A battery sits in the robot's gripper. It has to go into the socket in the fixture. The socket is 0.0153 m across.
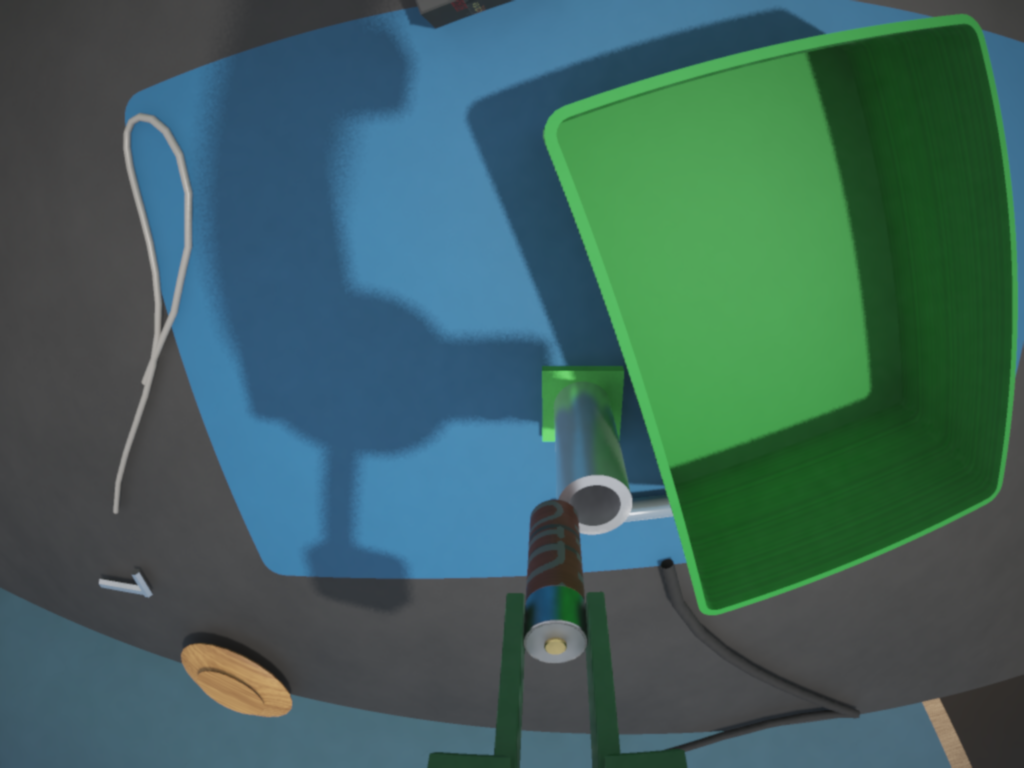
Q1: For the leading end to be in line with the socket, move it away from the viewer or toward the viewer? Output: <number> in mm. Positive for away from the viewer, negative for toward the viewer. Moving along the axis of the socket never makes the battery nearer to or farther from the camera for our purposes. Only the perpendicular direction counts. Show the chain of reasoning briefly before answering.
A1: Leading end at (554, 519), socket at (594, 506)
Gap along the axis ≈ 0.7 mm
Pushed straight in, it lands at (554, 517)
Its miss has a component of 8.3 px away from the viewer
Scale that way ≈ 2.63 px/mm
Offset = 8.3 / 2.63 = 3.2 mm
=> -3.2
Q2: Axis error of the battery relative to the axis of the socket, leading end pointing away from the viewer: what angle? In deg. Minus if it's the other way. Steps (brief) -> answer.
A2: Leading end at (554, 519)
50 mm back along its center line: (555, 643)
If it were straight, that would be at (556, 656)
The difference has a component of 12.1 px toward the viewer
At about 2.6 px/mm, that's 12.1 / 2.6 = 4.7 mm
Its back end leans asin(4.7 / 50) = 5° that way, so its leading end points away from the viewer
=> 5
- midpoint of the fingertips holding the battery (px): (555, 609)
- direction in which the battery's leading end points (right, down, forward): [0.06, -0.35, 0.94]
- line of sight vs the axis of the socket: 39 deg
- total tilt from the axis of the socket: 5 deg
